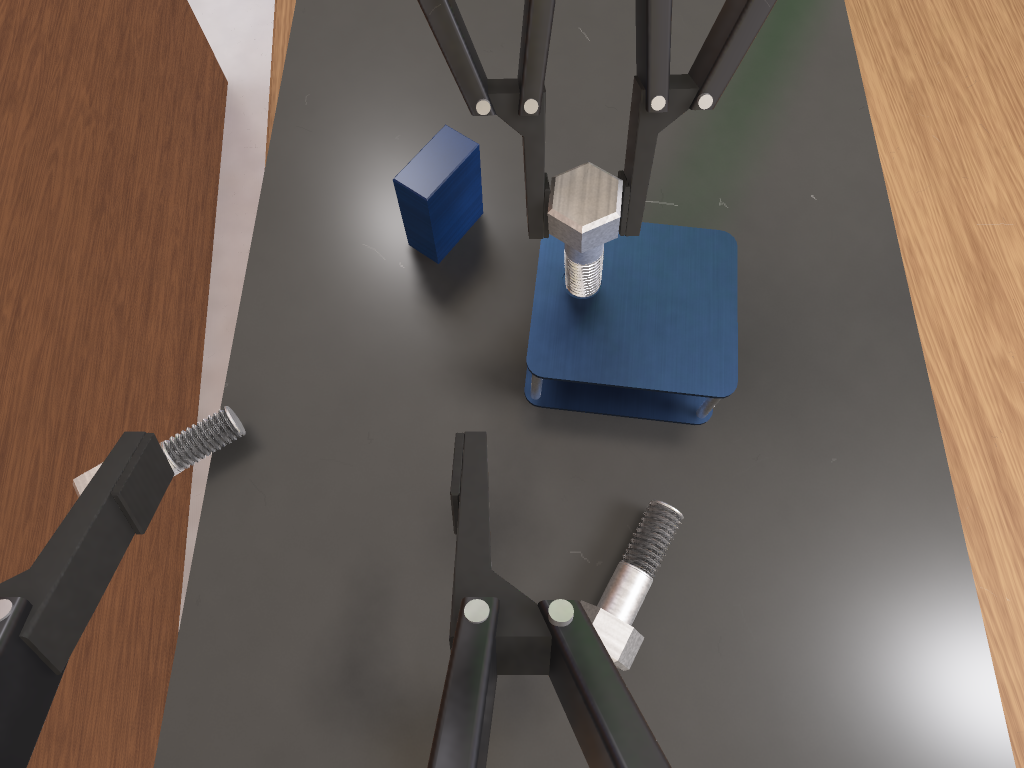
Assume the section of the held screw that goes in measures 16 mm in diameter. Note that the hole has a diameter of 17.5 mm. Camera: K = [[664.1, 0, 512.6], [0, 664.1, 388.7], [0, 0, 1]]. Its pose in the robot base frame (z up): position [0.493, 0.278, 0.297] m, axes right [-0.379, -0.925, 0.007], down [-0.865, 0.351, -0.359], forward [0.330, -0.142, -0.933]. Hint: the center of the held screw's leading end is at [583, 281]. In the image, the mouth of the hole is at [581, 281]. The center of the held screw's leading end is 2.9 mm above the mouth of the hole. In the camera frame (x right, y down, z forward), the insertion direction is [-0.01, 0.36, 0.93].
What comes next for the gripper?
Swing the held screw's back end 5° to the right and 5° away from the viewer, pivoting on its bottom. Shift the held screw 0.6 mm to the left and 1.7 mm away from the viewer. Then slide it straight in.
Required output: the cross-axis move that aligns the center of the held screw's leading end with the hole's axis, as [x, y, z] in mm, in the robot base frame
[1.8, -0.4, 0.0]
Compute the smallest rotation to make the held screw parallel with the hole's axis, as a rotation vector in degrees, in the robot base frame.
[6, 1, 0]
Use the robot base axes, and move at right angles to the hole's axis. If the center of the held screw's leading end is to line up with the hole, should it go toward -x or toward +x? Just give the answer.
+x
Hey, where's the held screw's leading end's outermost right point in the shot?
[599, 284]
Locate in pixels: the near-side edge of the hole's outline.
[578, 298]
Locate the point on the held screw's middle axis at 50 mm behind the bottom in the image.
[584, 220]
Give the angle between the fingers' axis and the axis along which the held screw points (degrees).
31°
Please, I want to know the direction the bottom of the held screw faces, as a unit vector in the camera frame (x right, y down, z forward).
[0.09, 0.30, 0.95]
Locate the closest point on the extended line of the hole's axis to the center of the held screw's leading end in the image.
[582, 278]
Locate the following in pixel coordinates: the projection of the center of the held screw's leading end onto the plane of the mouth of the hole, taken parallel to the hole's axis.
[582, 285]
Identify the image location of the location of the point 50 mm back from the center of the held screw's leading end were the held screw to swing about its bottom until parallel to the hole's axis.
[597, 213]
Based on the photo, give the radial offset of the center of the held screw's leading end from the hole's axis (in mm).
1.8 mm
